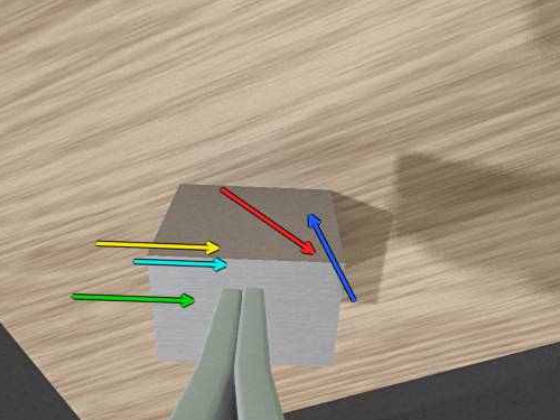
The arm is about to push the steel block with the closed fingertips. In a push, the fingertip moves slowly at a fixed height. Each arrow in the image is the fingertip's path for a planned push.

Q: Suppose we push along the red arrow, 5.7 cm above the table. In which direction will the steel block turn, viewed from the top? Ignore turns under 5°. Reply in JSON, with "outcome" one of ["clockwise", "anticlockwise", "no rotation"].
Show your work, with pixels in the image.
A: The push goes from (222, 189) to (312, 251).
In the image, it goes mostly right.
The center of mass is at (250, 269). Projected to the push's height, it's at (248, 289).
The push's line passes above the center of mass.
Pushing right, above the center of mass, turns it clockwise.
Answer: {"outcome": "clockwise"}
